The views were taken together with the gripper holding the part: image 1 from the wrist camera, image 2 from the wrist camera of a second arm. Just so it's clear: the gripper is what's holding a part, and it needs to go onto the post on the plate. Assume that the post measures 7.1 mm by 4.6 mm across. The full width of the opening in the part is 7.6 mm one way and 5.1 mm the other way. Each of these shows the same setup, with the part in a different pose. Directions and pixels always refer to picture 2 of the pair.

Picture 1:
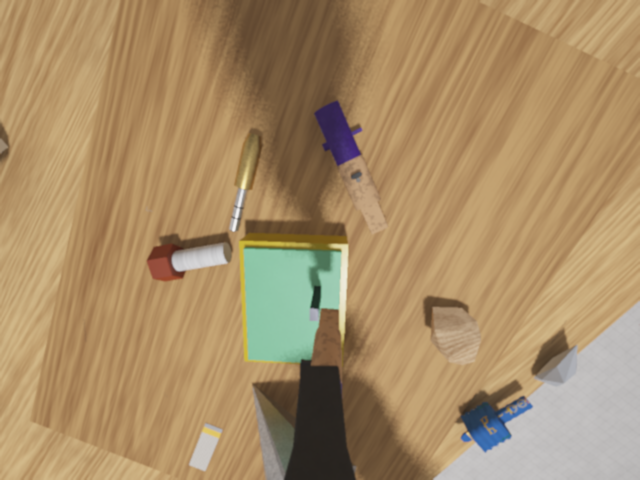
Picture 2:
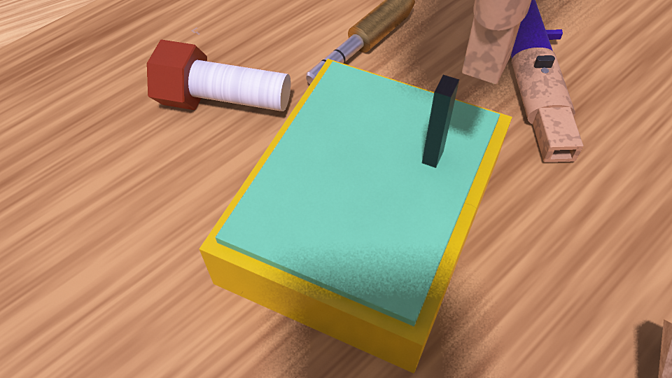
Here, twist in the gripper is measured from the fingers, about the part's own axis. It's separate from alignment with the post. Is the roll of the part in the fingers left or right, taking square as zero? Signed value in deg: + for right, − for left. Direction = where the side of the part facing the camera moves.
-3

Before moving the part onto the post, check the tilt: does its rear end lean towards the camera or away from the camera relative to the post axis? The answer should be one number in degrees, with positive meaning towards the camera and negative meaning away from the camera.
0

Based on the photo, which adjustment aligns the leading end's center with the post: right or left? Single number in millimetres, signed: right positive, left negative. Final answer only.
-8.5
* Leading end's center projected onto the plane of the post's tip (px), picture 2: [479, 88]

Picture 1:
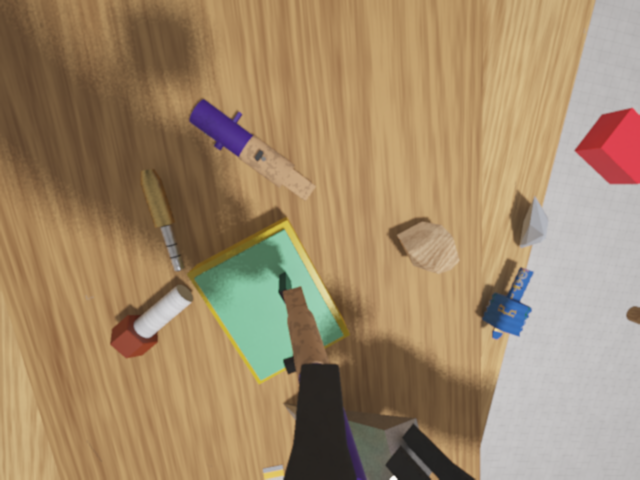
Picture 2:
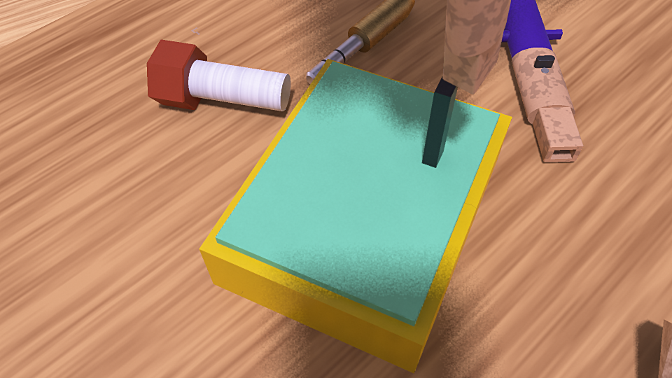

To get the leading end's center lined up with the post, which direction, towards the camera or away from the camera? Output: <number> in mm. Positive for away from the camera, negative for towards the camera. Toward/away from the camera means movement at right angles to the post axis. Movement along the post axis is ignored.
+1.1

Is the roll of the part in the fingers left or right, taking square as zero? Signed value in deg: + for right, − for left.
+16

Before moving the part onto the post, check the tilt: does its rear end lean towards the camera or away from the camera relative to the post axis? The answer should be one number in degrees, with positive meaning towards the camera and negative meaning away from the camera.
+15

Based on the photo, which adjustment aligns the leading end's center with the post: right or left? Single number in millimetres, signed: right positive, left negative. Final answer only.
-4.8
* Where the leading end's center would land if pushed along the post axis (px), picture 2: [464, 92]

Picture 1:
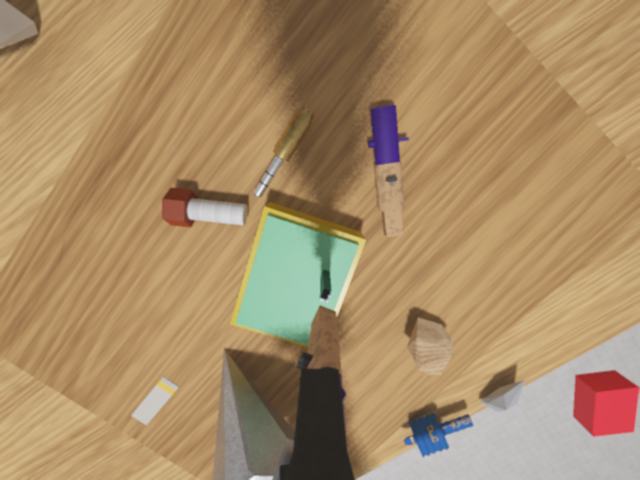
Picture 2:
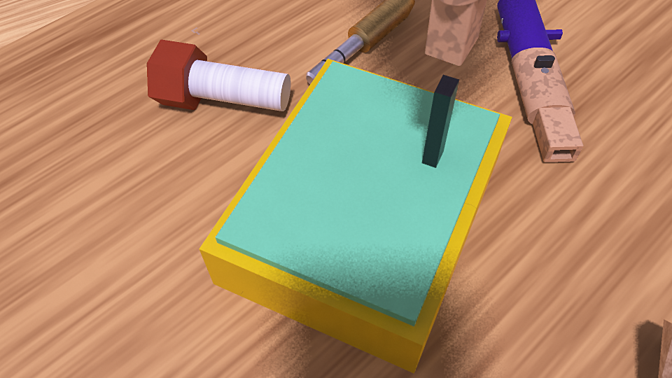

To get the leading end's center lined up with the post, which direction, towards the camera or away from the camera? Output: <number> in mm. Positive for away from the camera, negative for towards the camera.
+4.2

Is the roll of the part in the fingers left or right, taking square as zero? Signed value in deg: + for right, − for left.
-23

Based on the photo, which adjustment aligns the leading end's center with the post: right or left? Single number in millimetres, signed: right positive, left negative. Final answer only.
+0.7
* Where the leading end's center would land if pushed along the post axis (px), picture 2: [441, 96]

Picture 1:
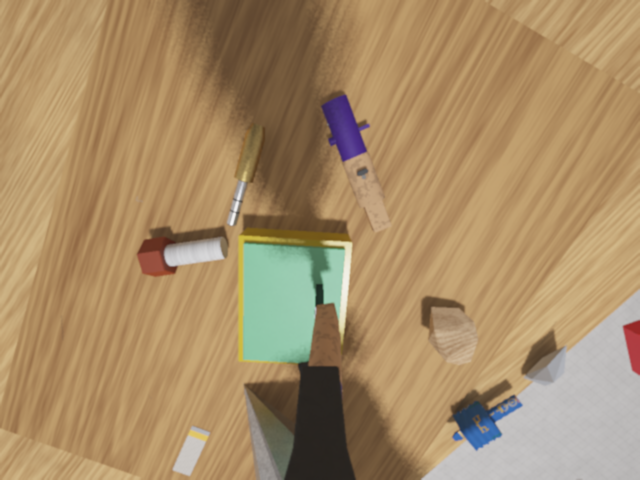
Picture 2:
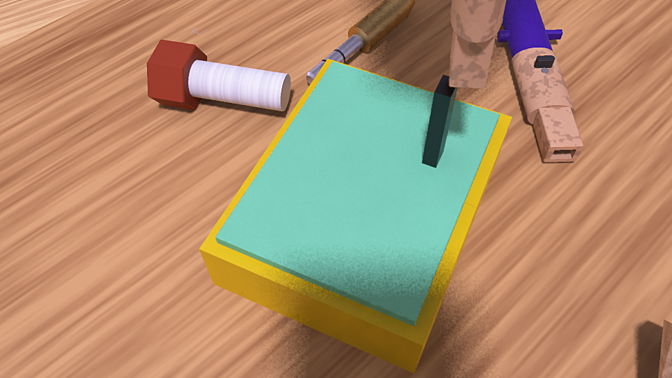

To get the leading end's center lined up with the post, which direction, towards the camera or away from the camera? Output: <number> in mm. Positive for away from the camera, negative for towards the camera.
-1.8

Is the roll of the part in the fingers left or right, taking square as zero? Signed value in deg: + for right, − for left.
+13

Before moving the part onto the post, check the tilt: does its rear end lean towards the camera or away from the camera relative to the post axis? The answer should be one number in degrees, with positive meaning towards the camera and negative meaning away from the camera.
+2

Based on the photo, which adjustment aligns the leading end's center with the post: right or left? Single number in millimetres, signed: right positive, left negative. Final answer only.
-4.4
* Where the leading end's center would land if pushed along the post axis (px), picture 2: [464, 84]
